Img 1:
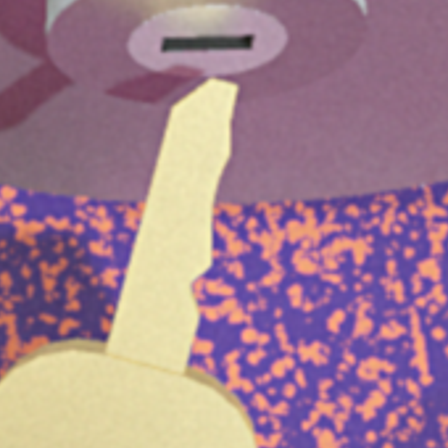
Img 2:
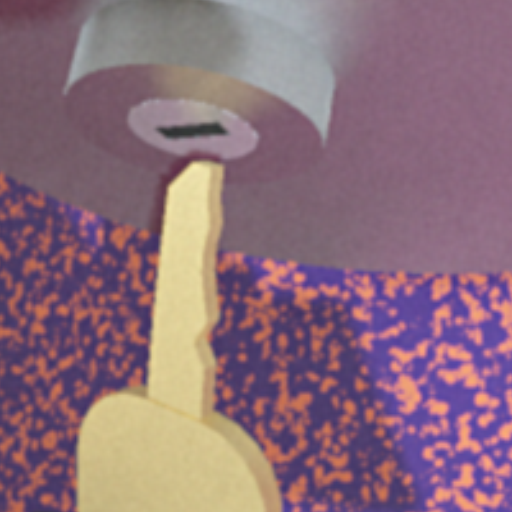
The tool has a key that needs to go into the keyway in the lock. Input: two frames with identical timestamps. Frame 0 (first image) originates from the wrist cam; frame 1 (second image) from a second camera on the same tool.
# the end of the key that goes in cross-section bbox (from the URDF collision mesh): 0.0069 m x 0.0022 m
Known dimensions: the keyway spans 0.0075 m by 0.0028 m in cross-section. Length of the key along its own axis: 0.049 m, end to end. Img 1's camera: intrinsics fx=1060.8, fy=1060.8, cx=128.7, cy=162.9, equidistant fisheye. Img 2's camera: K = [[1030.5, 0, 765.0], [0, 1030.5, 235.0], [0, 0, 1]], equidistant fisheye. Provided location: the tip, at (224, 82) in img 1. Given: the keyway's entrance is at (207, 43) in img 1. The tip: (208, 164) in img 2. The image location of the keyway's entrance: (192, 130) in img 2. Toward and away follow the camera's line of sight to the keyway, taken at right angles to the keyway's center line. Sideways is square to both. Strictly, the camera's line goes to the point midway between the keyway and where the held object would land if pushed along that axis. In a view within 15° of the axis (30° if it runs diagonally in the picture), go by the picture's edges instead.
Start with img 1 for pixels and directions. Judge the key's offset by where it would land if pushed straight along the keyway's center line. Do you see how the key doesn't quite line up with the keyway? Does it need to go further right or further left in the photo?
It needs to go further left.
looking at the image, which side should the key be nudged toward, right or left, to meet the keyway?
left
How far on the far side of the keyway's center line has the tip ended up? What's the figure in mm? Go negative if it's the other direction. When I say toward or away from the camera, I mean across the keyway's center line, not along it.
2.0
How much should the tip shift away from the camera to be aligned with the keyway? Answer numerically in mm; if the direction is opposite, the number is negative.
-2.0
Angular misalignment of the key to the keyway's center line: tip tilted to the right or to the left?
right
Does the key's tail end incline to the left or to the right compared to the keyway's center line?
left
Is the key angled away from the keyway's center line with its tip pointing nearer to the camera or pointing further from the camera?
nearer
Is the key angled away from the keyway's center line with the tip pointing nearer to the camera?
yes
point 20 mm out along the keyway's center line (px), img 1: (221, 285)
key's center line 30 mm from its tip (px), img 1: (129, 414)
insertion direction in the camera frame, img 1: [-0.03, -0.94, 0.34]
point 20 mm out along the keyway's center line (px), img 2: (158, 340)
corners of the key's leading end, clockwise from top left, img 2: (193, 162), (206, 160), (223, 166), (210, 168)
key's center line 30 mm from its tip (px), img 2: (176, 452)
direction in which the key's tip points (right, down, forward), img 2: [0.26, -0.95, -0.16]
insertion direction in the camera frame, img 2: [-0.03, -0.94, 0.34]
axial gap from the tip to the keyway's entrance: 2.7 mm
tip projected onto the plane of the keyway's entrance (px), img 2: (213, 138)
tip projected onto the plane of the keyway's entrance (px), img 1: (222, 52)
